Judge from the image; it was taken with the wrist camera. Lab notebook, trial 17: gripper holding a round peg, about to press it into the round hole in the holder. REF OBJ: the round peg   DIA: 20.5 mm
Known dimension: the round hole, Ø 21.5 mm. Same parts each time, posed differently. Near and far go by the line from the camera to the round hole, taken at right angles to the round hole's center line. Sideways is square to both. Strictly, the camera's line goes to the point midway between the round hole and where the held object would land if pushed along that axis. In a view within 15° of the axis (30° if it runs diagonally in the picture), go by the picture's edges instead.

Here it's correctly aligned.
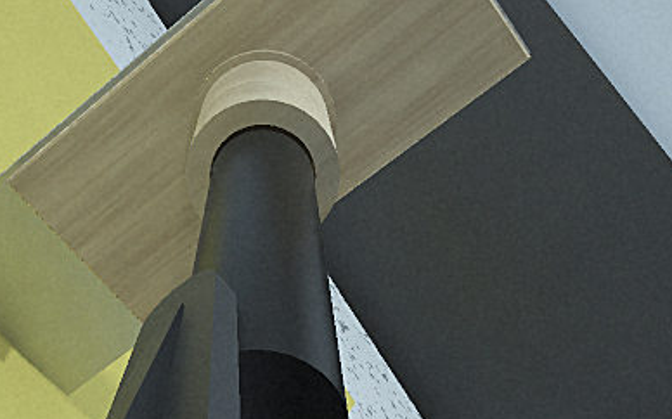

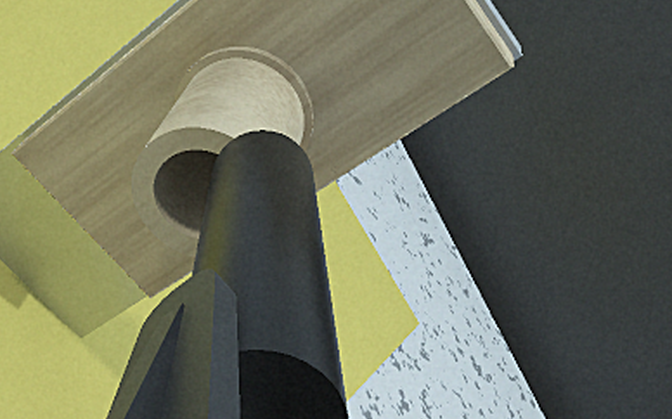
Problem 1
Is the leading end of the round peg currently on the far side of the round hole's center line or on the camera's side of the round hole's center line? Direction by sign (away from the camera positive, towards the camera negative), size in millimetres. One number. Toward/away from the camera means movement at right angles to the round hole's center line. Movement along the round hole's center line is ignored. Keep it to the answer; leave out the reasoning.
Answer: -12.7
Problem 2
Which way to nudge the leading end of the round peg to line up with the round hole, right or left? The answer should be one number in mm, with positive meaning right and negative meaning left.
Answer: -9.8
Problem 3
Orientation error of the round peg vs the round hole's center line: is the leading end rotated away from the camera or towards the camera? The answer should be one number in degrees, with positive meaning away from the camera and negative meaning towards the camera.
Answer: 13
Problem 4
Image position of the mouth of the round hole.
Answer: [202, 196]
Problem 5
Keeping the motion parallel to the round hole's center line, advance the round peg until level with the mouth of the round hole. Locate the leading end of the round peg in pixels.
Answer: [267, 168]
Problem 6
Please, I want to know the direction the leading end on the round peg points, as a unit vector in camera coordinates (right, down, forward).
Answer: [0.01, -0.42, 0.91]

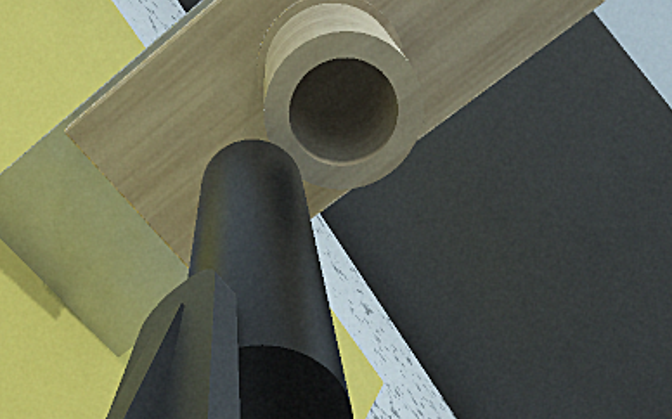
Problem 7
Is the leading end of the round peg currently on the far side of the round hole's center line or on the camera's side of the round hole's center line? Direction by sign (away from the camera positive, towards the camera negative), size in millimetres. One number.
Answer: 12.7
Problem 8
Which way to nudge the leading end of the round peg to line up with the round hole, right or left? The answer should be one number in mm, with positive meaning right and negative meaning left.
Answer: 19.5
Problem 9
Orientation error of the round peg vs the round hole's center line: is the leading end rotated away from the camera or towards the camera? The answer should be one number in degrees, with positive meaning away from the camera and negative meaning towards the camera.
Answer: 1
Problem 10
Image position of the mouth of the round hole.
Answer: [343, 113]
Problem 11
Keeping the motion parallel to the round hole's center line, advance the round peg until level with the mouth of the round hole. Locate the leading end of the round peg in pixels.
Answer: [252, 185]
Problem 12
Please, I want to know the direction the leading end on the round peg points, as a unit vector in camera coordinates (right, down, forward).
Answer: [-0.02, -0.40, 0.92]

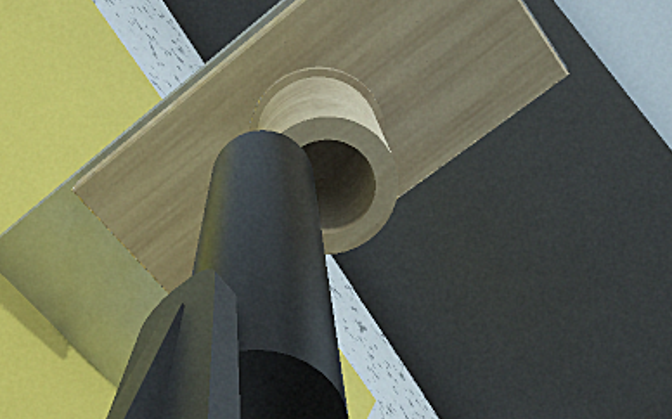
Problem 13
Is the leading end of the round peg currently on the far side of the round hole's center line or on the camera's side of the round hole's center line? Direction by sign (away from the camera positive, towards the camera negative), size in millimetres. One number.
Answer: -7.6
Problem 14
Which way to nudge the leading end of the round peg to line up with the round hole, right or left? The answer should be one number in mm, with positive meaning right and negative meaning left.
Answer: 13.1
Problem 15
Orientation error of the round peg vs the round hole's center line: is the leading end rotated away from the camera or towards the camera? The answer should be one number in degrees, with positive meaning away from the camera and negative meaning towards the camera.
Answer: 0
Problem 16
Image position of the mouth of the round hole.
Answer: [326, 187]
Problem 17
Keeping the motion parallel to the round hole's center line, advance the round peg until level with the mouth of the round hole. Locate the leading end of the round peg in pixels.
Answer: [263, 159]
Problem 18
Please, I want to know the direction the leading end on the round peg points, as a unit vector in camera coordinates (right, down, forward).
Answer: [0.01, -0.42, 0.91]

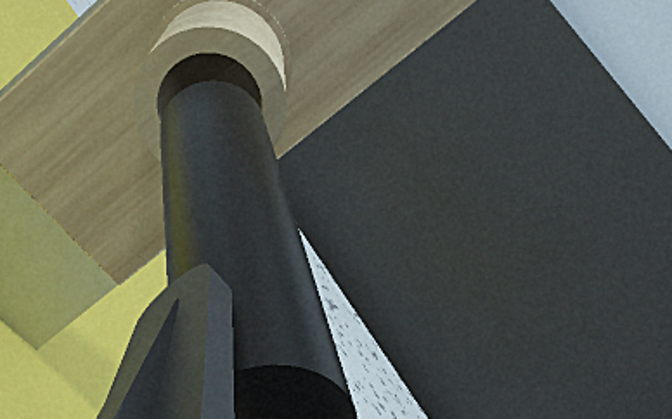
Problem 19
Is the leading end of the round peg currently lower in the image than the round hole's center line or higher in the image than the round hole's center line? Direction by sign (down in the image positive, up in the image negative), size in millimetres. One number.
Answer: 2.6
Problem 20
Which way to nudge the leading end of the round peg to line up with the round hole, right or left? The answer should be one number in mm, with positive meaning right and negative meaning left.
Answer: -1.2
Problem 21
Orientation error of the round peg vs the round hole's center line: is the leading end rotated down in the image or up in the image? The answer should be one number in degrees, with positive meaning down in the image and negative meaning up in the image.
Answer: -7
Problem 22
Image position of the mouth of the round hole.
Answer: [209, 106]
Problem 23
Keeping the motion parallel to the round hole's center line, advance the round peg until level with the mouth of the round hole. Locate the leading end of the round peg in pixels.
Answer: [215, 119]
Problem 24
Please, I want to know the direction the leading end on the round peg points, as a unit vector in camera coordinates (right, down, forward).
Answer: [-0.12, -0.53, 0.84]
